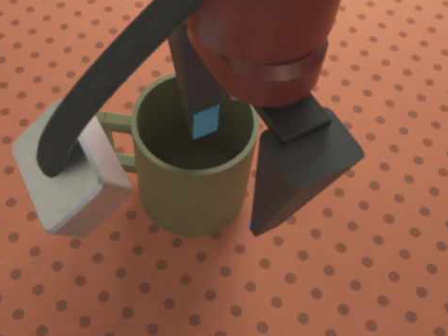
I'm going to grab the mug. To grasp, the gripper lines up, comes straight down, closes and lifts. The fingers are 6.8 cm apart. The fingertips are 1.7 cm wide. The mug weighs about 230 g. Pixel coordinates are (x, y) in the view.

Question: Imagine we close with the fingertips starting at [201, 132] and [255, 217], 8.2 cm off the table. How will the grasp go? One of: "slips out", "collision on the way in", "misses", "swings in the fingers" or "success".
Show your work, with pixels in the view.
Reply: Way in: clear.
The fingers overlap it by 0.9 cm from their tips.
Width at the pads: 0.4 cm
Once gripped, the pads press on it about 10° from head-on.
Weight: about 230 g
Center of mass: [185, 160], 4.3 cm horizontally from the middle of where it's gripped
The pads can hold that.
Answer: success
